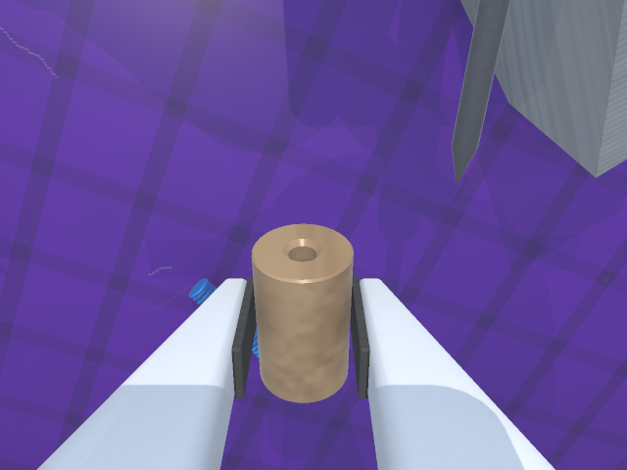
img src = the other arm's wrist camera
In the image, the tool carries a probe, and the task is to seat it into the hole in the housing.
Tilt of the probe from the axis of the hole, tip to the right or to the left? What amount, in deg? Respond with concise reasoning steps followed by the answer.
Tip at (457, 180)
20 mm back along its center line: (480, 68)
If it were straight, that would be at (474, 69)
The difference has a component of 6.0 px to the right
At about 6.43 px/mm, that's 6.0 / 6.43 = 0.9 mm
Its tail end leans asin(0.9 / 20) = 3° that way, so its tip points to the left
=> 3° left
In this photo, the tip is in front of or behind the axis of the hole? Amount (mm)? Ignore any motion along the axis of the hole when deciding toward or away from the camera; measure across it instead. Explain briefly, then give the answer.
Tip at (457, 180), hole at (302, 249)
Gap along the axis ≈ 9.7 mm
Pushed straight in, it lands at (450, 226)
Its miss has a component of 34.3 px away from the viewer
Scale that way ≈ 3.02 px/mm
Offset = 34.3 / 3.02 = 11.4 mm
=> 11.4 mm behind
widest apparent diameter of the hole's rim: 29 px
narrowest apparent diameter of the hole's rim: 17 px
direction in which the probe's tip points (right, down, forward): [-0.05, 0.85, 0.53]
